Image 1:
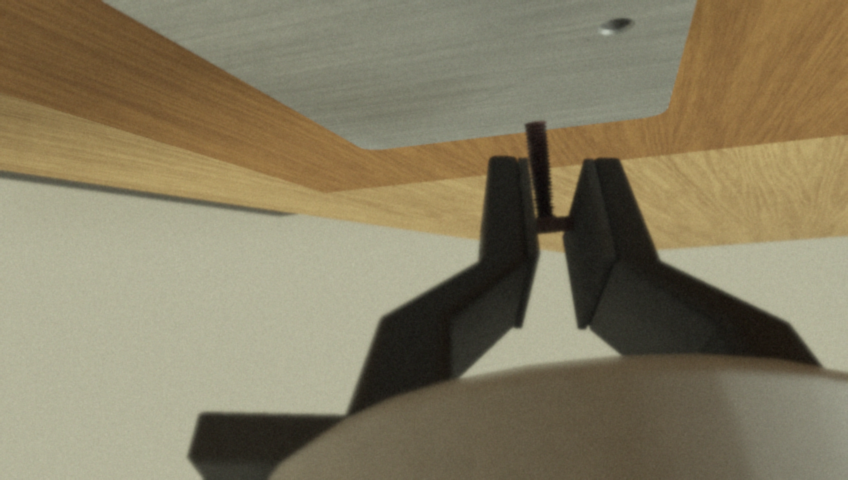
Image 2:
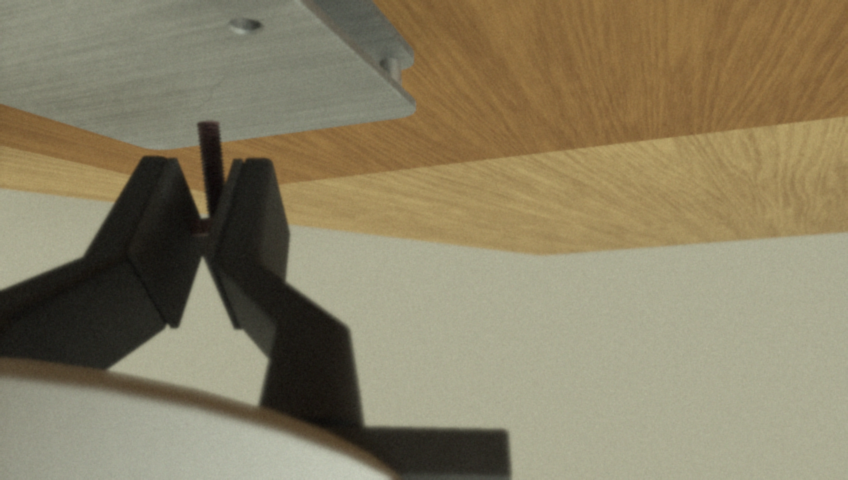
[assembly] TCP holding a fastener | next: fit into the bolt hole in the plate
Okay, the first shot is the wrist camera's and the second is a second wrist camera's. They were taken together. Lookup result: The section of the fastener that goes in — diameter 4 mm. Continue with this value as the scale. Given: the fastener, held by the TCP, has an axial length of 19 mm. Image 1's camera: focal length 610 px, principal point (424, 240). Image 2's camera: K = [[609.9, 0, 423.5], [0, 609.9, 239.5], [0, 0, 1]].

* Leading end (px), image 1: (535, 122)
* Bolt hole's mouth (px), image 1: (615, 26)
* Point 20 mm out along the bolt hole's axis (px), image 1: (625, 153)
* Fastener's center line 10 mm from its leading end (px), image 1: (541, 179)
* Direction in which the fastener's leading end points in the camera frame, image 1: [-0.11, -0.99, 0.00]
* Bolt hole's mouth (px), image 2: (245, 26)
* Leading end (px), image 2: (208, 122)
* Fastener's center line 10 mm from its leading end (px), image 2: (214, 179)
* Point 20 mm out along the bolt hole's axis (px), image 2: (246, 153)
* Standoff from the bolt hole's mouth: 11 mm
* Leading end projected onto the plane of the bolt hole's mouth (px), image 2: (208, 63)
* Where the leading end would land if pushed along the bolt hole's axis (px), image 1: (531, 63)
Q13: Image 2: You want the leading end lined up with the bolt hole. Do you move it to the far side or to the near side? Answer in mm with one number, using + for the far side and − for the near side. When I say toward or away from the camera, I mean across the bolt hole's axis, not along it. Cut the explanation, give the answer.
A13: -16
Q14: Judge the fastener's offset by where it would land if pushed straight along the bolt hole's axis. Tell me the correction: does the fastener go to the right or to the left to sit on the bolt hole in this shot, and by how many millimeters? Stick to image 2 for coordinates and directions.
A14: To the right, 6 millimeters
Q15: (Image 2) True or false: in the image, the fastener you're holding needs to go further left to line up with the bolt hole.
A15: False
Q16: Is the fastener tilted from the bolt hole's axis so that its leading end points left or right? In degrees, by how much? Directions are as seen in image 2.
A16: 5.4 deg left
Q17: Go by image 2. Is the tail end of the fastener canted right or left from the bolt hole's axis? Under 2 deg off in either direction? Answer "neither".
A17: Right
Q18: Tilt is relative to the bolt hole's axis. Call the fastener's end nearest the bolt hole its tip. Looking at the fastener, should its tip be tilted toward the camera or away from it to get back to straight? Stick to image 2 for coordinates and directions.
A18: away
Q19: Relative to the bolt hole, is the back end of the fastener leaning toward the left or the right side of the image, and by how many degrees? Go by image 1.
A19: Toward the right side, 2.2 degrees
